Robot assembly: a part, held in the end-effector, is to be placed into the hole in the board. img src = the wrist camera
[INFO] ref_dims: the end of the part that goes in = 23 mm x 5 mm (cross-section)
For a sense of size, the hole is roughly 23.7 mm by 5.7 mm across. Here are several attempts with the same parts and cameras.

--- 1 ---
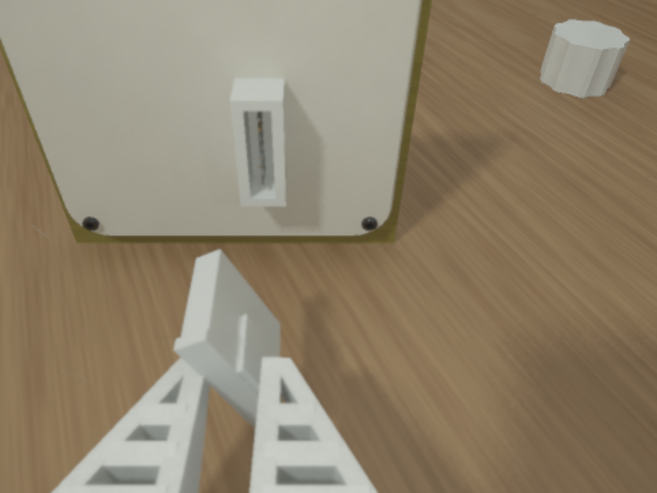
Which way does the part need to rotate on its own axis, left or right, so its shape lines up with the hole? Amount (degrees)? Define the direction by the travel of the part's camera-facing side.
26° right
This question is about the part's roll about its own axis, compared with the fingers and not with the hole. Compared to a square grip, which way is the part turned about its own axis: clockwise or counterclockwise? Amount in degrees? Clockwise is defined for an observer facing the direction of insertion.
26° counterclockwise
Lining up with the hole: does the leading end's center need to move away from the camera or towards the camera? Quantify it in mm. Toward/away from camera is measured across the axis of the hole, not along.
11.8 mm towards
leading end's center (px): (240, 291)
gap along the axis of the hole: 26.9 mm

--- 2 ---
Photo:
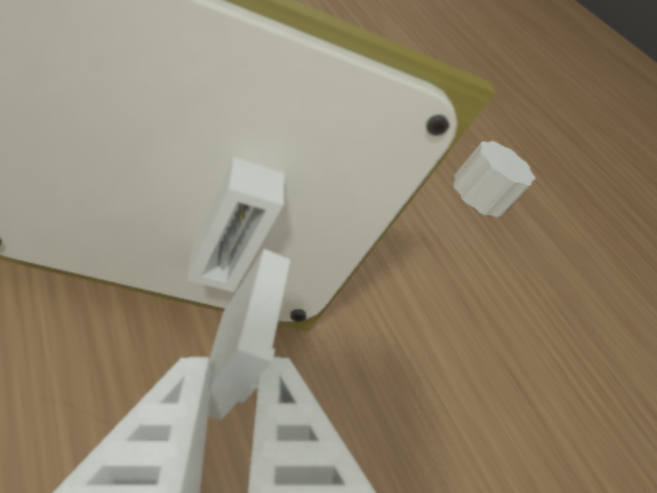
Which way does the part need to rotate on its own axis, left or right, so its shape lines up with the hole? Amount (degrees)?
1° left
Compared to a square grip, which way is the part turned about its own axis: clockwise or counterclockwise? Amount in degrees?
24° clockwise
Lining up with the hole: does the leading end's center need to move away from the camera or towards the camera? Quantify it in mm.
1.3 mm towards
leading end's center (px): (254, 286)
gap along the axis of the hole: 8.8 mm

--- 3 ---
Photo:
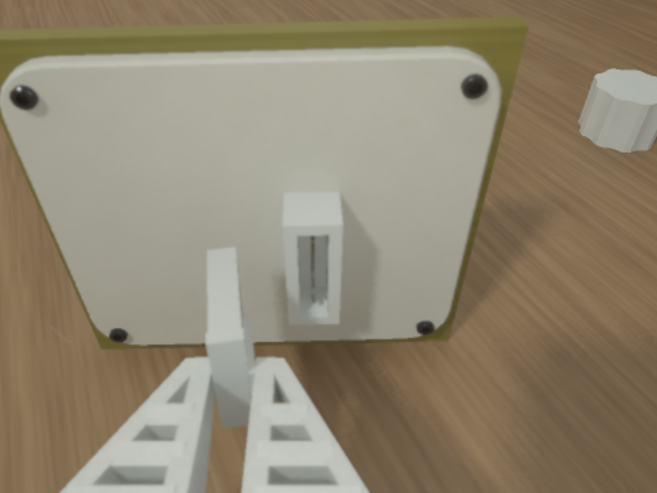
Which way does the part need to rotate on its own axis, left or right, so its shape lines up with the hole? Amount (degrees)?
1° left
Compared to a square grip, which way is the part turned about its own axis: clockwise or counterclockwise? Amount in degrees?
0°
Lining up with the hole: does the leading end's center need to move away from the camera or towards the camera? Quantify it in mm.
1.6 mm towards
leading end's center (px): (227, 290)
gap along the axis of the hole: 2.0 mm

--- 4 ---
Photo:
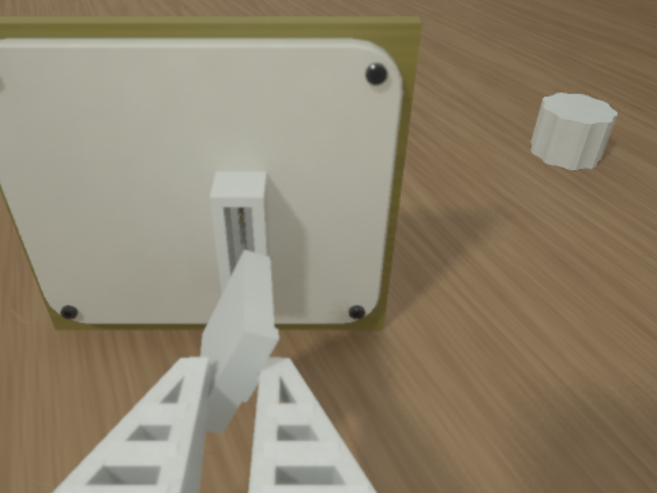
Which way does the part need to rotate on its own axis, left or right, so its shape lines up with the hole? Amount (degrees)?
25° left
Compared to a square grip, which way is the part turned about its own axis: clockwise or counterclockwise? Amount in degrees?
25° clockwise
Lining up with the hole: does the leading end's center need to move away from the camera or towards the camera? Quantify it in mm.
0.1 mm towards
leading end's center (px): (234, 296)
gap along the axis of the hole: 12.5 mm

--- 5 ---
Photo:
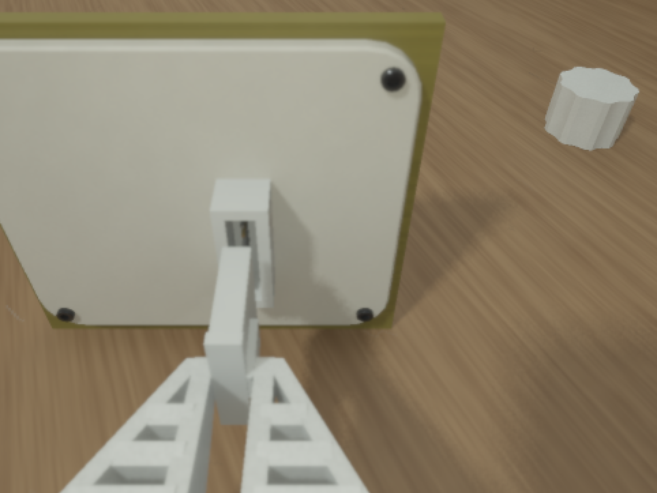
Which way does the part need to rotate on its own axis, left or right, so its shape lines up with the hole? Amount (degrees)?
0°
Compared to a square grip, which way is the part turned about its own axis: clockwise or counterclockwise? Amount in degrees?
0°
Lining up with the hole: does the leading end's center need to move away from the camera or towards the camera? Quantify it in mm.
0.0 mm
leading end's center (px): (241, 287)
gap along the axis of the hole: 6.0 mm

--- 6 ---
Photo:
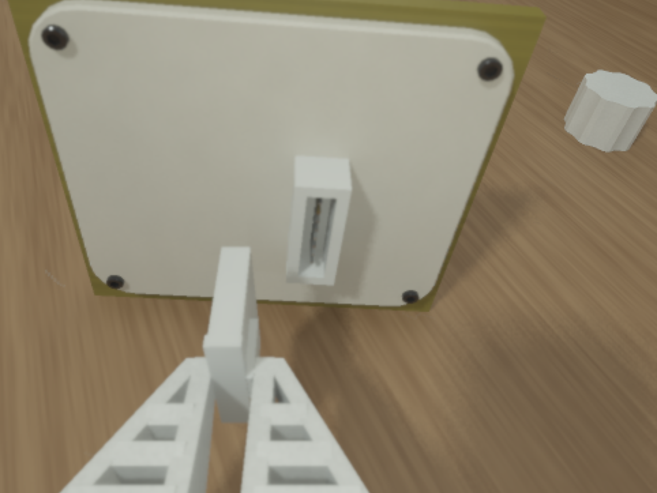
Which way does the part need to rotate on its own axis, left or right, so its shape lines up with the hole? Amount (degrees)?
5° right
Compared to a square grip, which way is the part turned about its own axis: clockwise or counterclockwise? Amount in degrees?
0°
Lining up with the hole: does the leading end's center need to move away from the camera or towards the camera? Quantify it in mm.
2.3 mm towards
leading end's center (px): (241, 286)
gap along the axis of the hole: 10.4 mm

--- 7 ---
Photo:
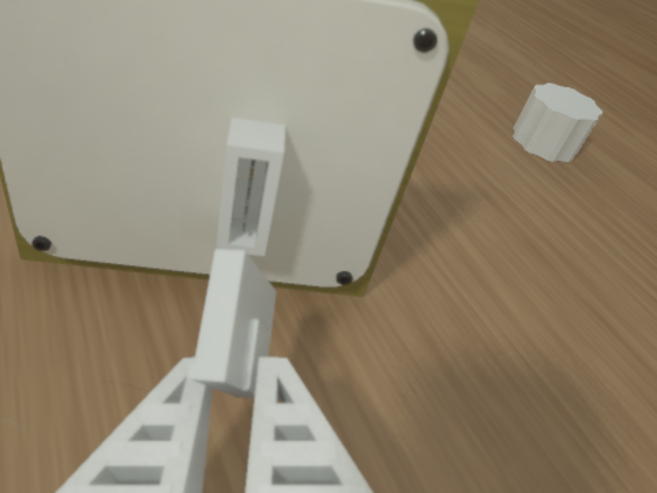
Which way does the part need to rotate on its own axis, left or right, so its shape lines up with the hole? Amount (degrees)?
19° right
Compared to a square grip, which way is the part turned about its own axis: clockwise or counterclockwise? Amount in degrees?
10° counterclockwise
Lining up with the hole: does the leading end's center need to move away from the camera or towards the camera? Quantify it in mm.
1.7 mm towards
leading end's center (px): (249, 271)
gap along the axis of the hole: 15.3 mm

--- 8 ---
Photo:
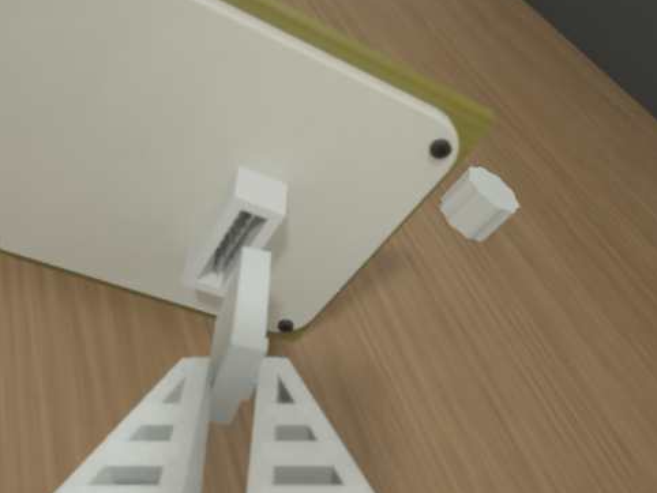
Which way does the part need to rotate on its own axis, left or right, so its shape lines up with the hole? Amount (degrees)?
10° right
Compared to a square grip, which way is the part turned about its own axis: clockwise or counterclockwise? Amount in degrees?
18° clockwise
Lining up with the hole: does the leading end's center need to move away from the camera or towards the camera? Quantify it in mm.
0.1 mm towards
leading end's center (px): (241, 287)
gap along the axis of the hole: 8.4 mm
